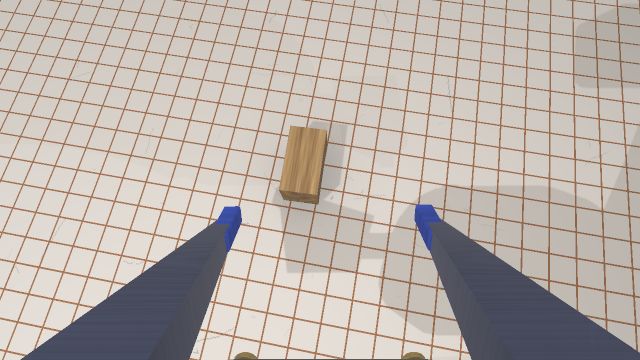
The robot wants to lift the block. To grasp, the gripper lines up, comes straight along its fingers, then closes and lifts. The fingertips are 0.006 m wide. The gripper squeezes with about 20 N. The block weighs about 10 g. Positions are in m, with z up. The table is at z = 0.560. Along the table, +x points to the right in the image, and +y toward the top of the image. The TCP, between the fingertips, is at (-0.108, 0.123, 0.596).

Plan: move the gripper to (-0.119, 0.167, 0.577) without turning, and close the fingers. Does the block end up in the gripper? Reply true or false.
true
